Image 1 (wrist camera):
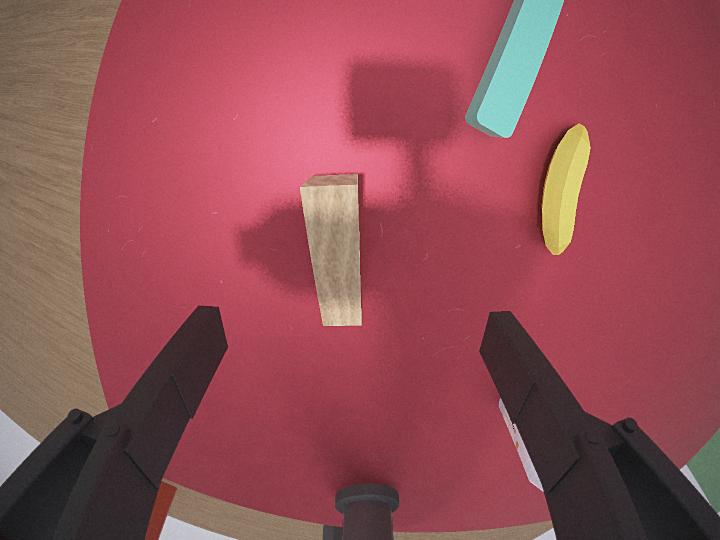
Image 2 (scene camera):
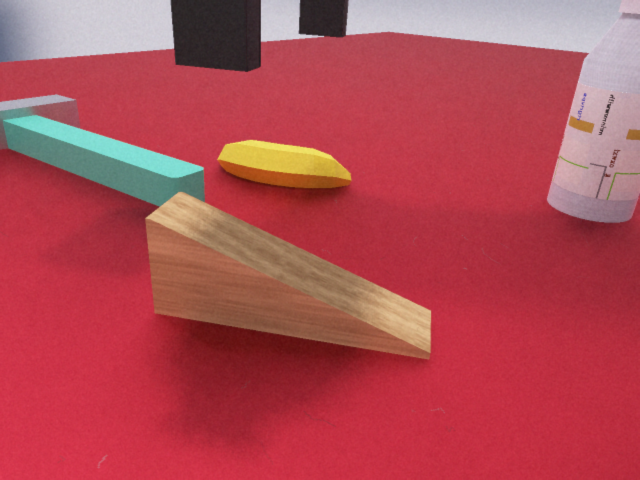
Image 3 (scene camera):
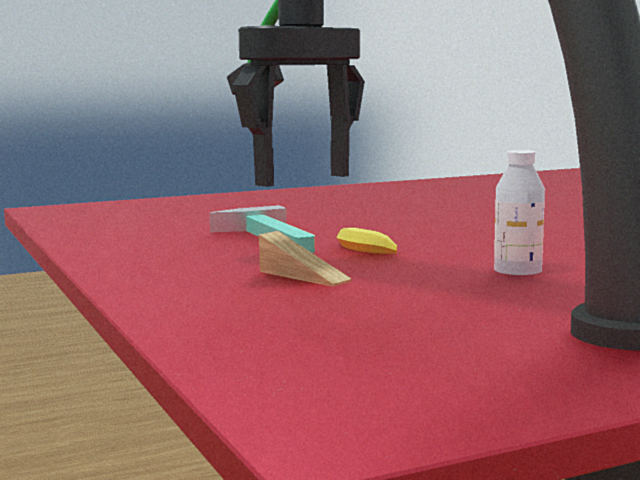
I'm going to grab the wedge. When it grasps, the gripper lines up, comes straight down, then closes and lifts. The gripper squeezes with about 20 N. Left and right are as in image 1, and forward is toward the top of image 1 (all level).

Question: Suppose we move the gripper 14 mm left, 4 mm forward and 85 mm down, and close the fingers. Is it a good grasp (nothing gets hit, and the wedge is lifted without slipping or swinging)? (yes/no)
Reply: yes

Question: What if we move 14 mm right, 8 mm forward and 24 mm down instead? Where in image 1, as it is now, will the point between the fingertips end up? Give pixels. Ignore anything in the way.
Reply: [385, 284]

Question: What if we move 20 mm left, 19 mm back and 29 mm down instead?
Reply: [313, 329]

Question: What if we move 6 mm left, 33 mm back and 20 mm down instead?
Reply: [343, 363]

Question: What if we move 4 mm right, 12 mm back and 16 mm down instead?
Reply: [364, 334]

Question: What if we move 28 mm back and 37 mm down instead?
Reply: [355, 334]

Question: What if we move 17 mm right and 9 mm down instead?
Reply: [395, 320]

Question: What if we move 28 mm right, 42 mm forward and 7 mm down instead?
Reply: [432, 220]

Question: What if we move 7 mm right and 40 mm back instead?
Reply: [370, 403]
